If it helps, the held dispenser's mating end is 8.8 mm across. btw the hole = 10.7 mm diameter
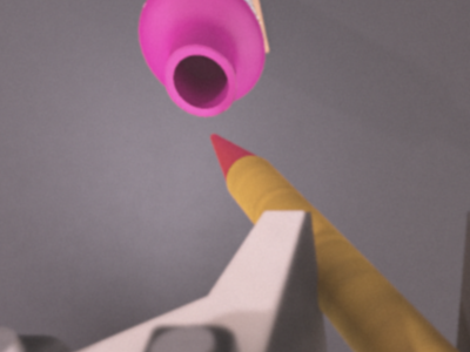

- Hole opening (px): (201, 82)
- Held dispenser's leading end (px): (214, 137)
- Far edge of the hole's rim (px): (200, 108)
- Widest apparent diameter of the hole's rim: 59 px
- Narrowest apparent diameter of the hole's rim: 51 px
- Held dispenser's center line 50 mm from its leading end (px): (307, 242)
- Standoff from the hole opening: 0 mm
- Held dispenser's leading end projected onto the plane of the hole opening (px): (214, 136)
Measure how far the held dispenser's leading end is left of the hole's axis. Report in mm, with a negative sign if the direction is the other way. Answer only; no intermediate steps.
-3
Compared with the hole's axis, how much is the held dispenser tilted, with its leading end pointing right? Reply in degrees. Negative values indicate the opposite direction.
-16
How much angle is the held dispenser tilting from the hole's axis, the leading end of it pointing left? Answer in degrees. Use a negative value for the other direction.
16
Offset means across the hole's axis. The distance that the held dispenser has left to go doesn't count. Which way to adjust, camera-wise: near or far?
Near.
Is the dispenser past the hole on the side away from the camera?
Yes
